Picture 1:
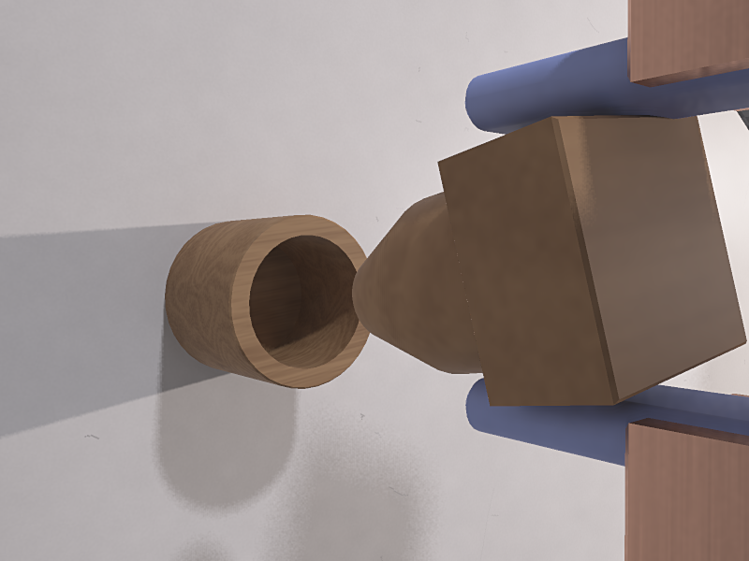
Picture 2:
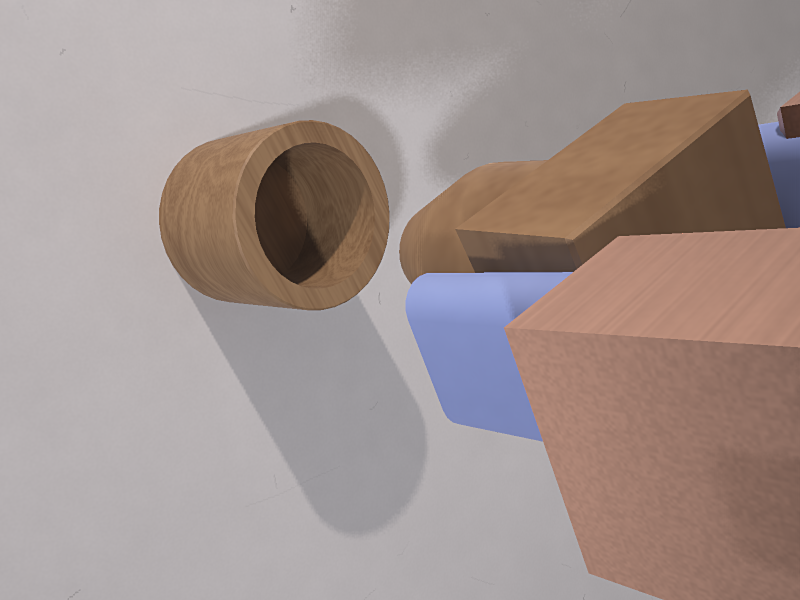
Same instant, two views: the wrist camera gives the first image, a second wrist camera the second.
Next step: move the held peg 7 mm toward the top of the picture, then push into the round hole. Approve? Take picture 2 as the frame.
Not yet. Swing the held peg's rear end 4° toward the top of the picture and 9° further from the camera, pivoting on its tip. Then make that move, and push it straight in.
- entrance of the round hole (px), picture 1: (308, 301)
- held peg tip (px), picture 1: (386, 297)
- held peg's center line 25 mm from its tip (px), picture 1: (486, 277)
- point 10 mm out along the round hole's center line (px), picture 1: (334, 304)
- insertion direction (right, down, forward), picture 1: [-0.62, -0.02, 0.79]
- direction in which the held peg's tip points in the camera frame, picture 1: [-0.61, 0.14, 0.78]
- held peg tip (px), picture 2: (436, 249)
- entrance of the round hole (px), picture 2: (318, 216)
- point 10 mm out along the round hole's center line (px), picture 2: (347, 214)
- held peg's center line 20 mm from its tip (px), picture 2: (511, 258)
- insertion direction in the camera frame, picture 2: [-0.65, -0.05, 0.76]
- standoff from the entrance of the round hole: 36 mm
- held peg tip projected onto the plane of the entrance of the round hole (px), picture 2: (319, 249)
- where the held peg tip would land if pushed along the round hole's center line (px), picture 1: (284, 290)
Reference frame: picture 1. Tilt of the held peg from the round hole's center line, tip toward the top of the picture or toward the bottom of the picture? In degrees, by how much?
9° down
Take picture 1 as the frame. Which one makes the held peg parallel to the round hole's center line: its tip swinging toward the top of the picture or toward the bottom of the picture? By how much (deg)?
9° up
